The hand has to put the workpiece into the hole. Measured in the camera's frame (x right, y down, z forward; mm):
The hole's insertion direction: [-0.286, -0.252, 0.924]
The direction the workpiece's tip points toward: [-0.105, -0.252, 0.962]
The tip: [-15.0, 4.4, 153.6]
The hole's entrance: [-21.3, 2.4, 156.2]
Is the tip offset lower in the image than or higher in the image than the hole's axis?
Lower
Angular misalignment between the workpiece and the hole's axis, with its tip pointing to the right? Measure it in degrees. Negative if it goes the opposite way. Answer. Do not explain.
11
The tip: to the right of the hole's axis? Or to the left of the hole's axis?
Right
